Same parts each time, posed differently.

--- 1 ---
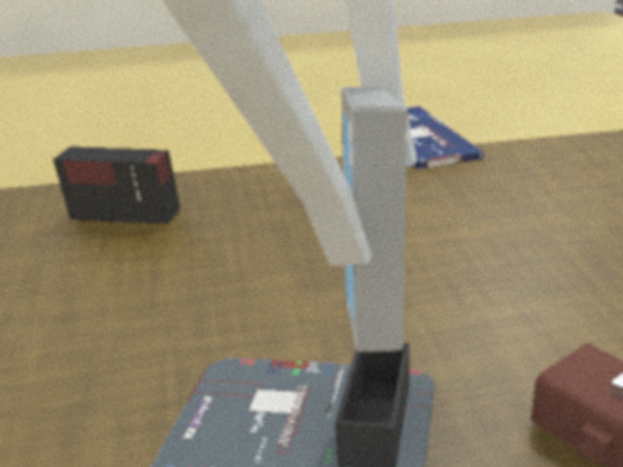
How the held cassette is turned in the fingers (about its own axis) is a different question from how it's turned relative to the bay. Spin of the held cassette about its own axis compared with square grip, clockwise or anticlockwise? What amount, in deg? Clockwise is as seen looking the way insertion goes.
23° anticlockwise

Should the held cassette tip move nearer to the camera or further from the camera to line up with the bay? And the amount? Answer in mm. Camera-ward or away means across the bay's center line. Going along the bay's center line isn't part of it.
2.2 mm further

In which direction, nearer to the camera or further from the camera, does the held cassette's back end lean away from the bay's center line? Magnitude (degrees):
9° further
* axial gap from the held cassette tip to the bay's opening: 20.9 mm

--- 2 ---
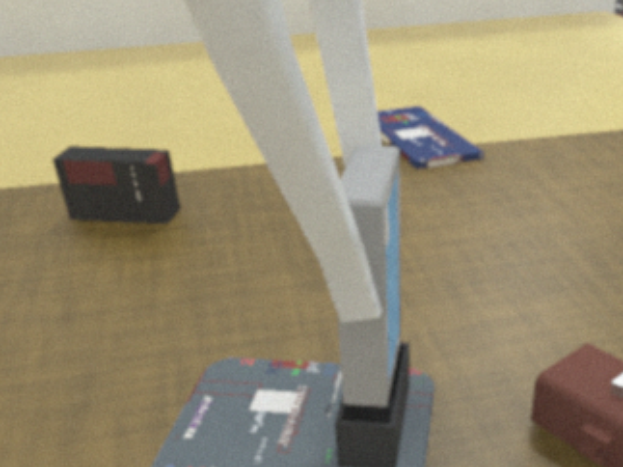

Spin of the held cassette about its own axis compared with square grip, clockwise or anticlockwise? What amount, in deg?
0°

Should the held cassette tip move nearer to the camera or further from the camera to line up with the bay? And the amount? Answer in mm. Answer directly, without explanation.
0.0 mm

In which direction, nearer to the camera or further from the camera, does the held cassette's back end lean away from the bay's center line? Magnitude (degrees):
0°
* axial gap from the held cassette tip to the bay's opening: 4.4 mm

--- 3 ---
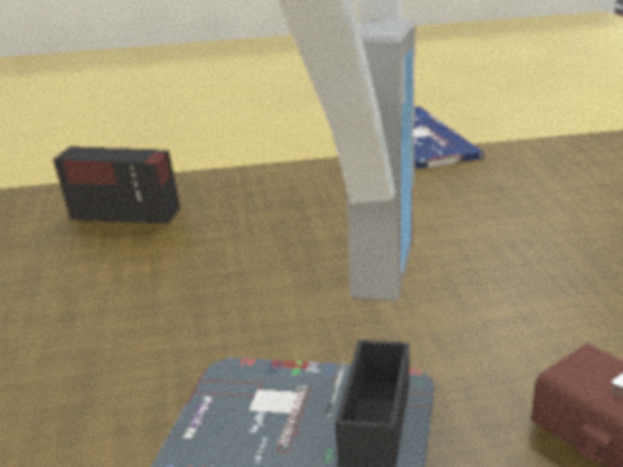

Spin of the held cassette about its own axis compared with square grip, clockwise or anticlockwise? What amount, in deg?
0°

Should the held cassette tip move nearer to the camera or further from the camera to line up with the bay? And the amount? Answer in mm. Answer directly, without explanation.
0.6 mm further

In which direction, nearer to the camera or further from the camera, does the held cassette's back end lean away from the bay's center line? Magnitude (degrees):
6° further
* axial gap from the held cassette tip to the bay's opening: 36.1 mm

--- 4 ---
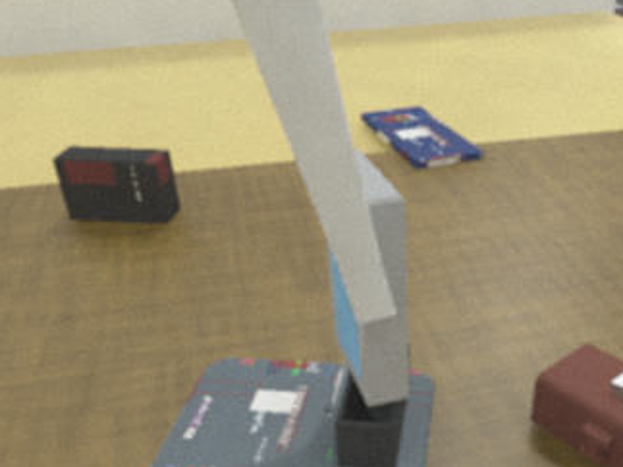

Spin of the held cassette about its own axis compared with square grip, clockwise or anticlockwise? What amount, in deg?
10° anticlockwise

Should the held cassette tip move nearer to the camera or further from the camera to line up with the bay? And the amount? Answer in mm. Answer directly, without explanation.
2.5 mm nearer

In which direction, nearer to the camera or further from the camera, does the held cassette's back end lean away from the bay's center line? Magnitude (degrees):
1° further
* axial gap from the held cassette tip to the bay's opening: 2.2 mm
